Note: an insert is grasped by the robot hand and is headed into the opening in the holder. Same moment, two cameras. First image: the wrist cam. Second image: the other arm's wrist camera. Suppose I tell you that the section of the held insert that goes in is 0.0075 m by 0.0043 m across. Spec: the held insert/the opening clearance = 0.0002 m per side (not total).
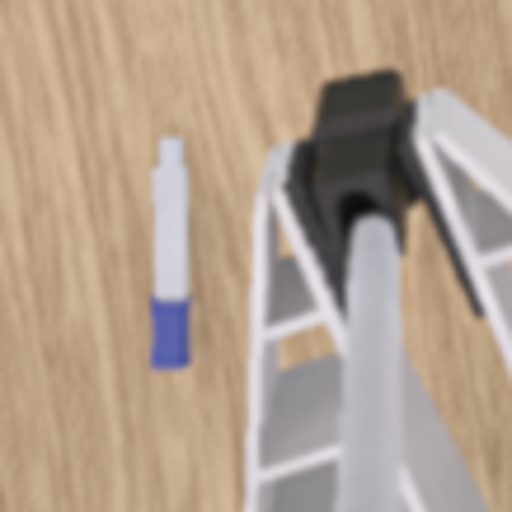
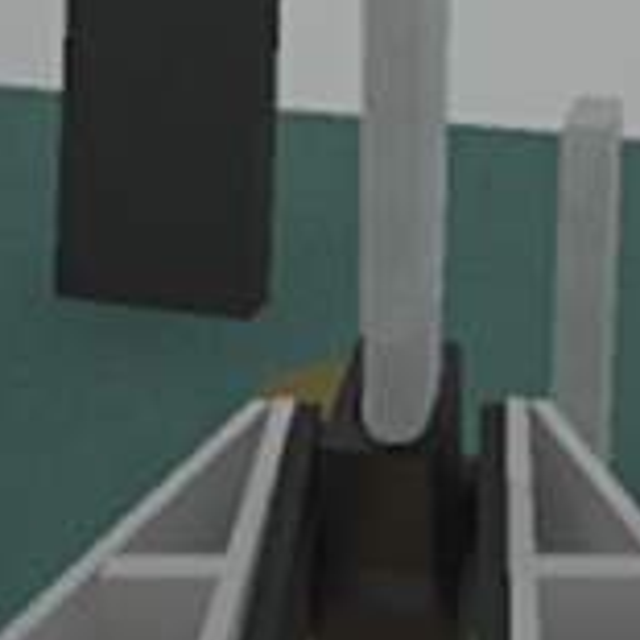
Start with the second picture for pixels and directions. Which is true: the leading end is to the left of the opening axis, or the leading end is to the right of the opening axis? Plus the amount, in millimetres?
0.5 mm right
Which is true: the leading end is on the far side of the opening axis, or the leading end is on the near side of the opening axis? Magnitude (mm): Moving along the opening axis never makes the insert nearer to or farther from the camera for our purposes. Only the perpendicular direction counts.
2.8 mm to the near side
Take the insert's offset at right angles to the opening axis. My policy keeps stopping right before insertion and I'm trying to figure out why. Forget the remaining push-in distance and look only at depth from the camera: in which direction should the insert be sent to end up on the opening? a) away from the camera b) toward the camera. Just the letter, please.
a
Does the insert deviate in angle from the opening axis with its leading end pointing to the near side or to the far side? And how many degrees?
0°
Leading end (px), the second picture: (402, 402)
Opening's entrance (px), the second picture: (394, 391)
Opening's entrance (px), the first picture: (360, 220)
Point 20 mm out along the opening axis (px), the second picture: (384, 147)
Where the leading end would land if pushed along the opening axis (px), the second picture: (402, 420)
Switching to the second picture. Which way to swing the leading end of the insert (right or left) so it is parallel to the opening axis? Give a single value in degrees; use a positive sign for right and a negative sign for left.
2
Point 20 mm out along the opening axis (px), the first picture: (348, 335)
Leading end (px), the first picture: (376, 245)
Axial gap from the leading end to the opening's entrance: 1.5 mm
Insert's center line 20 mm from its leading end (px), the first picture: (374, 360)
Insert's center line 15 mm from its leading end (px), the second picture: (405, 215)
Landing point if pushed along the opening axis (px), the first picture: (377, 237)
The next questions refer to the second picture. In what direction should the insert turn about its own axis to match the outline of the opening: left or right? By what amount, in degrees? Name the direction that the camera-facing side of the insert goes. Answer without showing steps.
2° right
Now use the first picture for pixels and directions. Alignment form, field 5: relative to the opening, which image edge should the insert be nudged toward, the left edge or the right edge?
Left edge
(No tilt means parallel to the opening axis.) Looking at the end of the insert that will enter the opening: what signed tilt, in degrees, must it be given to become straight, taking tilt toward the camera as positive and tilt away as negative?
2°
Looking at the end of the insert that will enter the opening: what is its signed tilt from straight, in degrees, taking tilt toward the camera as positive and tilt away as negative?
-2°
